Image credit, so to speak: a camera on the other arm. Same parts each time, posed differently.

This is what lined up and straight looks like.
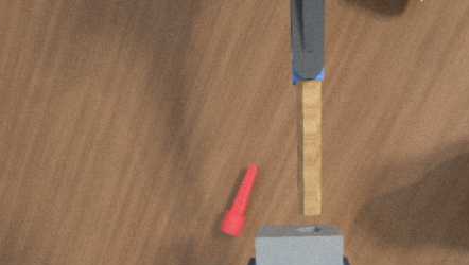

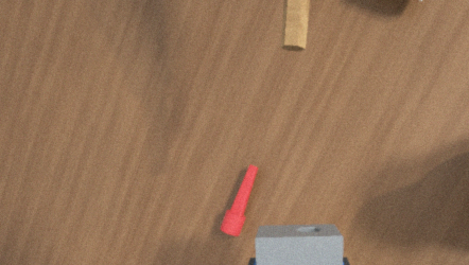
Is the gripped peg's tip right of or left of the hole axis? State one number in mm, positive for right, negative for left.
-5
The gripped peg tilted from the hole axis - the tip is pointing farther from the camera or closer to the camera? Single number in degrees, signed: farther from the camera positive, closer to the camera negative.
0.5
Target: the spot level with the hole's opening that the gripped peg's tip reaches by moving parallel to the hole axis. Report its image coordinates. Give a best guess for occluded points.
[295, 229]

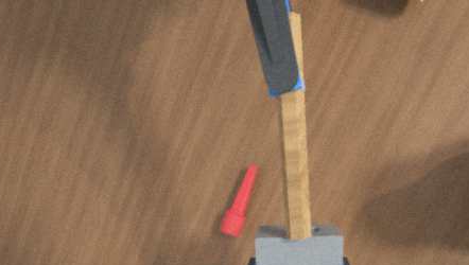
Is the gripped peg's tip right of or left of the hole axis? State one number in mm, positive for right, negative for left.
-4
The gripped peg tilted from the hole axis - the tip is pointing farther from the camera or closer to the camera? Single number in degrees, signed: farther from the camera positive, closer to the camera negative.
2.8
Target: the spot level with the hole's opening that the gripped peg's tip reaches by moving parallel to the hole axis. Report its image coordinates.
[298, 237]

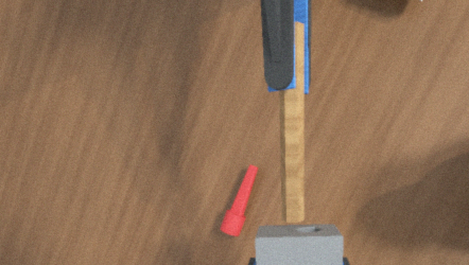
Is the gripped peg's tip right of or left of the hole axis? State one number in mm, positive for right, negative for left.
-6
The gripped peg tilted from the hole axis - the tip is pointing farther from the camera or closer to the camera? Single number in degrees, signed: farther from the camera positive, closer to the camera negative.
5.3
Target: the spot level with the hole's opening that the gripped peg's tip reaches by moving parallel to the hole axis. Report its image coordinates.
[292, 227]

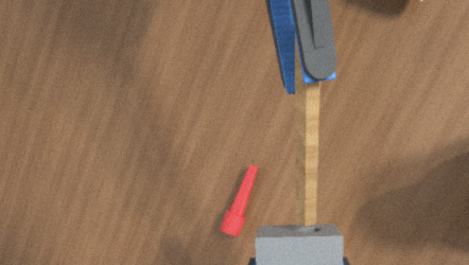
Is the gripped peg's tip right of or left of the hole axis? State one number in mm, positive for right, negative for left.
-1
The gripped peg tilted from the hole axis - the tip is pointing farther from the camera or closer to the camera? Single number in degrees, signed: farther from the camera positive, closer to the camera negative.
14.9
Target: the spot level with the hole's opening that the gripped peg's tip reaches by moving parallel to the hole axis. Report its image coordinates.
[306, 230]

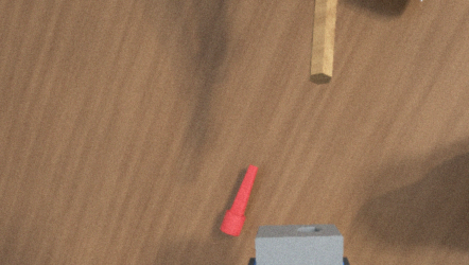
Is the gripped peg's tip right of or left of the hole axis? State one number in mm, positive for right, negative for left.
4
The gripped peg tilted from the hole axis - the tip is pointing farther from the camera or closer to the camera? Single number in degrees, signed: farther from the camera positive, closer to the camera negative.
-17.1
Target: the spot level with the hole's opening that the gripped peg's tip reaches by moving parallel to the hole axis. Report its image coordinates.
[319, 227]
